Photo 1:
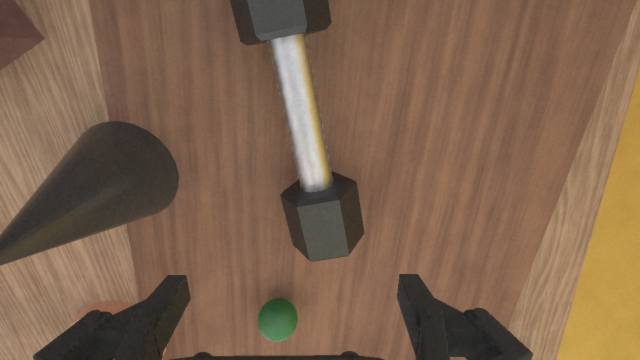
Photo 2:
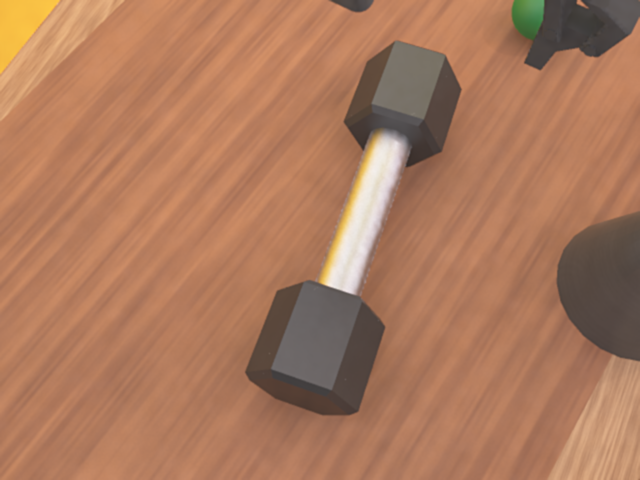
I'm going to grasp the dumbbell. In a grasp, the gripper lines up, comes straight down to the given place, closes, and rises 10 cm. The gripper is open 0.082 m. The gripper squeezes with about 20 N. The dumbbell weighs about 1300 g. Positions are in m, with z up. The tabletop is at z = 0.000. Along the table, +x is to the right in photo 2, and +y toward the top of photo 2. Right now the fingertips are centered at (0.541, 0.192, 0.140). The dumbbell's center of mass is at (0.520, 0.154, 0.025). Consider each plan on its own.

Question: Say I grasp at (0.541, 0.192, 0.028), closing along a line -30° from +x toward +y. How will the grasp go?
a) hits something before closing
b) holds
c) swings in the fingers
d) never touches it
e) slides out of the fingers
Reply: e

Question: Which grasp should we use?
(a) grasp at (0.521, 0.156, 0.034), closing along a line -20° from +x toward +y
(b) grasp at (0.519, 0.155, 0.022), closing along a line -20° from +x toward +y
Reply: (b)

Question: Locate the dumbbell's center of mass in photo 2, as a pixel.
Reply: (363, 218)

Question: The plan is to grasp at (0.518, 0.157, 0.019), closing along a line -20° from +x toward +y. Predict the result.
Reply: It's held firmly, and lifts cleanly.

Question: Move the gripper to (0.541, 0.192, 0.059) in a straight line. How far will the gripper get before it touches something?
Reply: All the way

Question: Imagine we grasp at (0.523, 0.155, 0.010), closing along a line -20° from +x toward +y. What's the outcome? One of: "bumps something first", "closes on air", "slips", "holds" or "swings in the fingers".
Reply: holds
